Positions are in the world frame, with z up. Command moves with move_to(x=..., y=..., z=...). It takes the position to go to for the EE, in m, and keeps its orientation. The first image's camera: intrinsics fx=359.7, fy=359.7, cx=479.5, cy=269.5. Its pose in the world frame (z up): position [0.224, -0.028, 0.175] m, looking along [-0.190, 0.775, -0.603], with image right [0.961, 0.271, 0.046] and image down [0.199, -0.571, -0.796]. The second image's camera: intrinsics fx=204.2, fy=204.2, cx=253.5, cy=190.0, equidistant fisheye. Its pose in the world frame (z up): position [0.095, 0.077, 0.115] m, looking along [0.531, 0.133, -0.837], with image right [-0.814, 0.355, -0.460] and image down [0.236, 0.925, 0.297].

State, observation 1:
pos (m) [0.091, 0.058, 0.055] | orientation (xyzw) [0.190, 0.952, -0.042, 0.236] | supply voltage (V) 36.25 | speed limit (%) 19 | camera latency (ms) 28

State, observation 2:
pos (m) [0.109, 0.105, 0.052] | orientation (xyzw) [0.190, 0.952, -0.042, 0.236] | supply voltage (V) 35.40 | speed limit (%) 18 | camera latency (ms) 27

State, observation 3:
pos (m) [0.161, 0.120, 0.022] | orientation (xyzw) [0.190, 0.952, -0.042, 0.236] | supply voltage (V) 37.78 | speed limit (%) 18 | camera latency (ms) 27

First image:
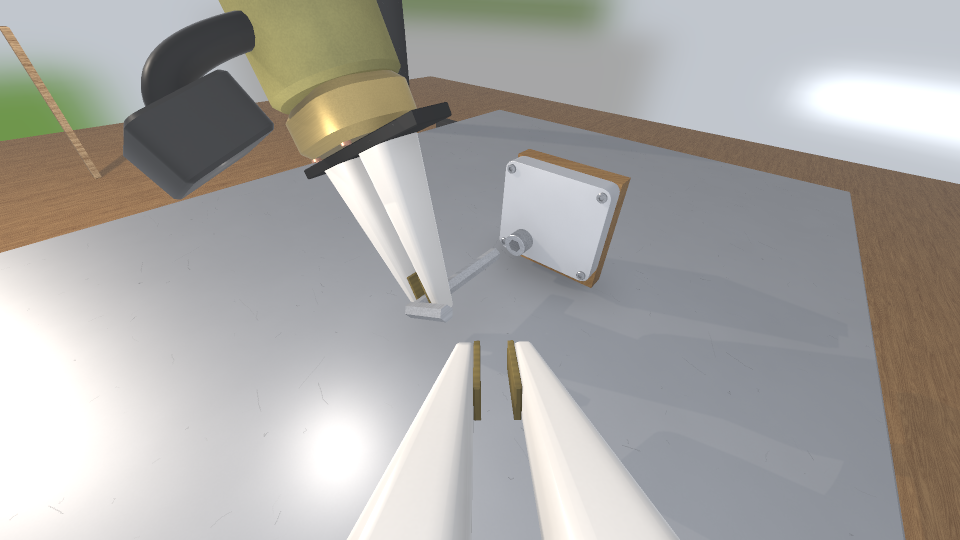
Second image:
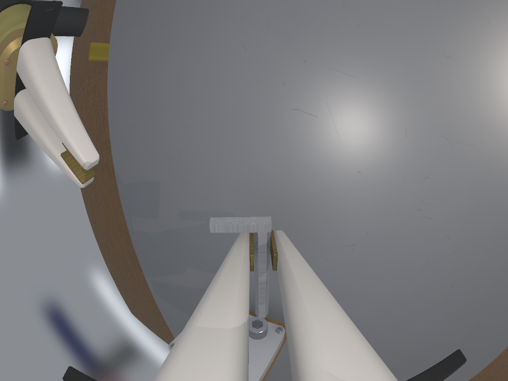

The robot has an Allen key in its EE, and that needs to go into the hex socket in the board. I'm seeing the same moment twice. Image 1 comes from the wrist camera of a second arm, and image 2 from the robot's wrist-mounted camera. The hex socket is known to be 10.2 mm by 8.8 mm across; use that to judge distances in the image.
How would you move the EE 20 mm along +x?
move_to(x=0.181, y=0.120, z=0.022)
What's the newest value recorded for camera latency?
27 ms
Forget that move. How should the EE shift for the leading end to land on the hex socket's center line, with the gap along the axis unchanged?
move_to(x=0.165, y=0.118, z=0.021)
